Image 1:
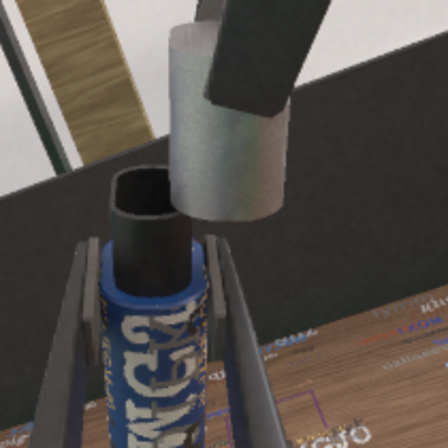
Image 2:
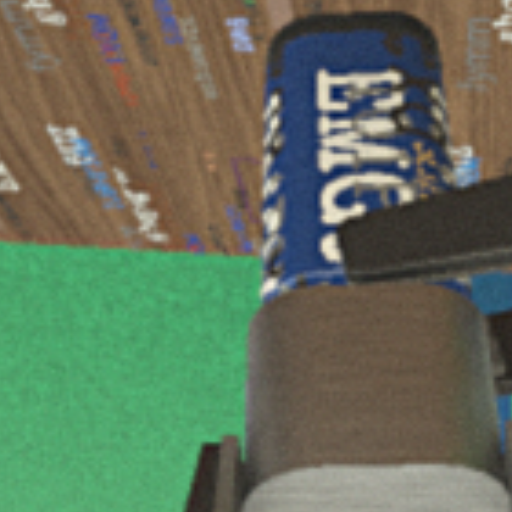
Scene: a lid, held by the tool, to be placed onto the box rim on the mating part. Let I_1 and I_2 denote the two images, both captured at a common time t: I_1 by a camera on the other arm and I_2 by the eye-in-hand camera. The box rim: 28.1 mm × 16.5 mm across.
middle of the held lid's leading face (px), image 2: [366, 338]
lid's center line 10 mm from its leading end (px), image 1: [225, 140]

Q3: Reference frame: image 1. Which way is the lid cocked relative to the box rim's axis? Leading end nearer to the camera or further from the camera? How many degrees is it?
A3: 0.0°

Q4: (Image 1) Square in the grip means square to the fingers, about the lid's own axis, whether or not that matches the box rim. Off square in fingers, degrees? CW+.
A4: +3.2°

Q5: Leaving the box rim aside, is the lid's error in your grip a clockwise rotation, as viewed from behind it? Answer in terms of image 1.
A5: Yes
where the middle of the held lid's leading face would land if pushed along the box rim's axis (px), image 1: [224, 187]
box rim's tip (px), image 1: [150, 189]
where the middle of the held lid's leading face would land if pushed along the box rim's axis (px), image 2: [366, 337]
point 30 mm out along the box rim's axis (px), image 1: [146, 42]
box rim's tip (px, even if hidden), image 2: [372, 405]
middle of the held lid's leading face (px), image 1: [224, 186]
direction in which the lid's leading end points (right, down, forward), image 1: [0.03, 0.89, 0.46]

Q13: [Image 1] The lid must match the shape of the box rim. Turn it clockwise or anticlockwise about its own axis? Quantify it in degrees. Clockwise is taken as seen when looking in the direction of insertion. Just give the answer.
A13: 3.2° anticlockwise
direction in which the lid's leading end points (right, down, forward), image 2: [-0.04, -0.77, 0.63]

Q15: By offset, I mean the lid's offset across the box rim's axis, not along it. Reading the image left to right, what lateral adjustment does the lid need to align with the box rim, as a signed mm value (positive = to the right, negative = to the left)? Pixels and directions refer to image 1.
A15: -15.4 mm

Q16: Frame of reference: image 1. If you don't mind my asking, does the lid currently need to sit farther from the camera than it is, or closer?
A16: closer

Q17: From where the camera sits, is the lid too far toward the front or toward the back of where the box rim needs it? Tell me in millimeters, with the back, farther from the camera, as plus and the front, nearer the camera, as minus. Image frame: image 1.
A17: +1.2 mm
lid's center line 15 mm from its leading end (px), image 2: [371, 420]
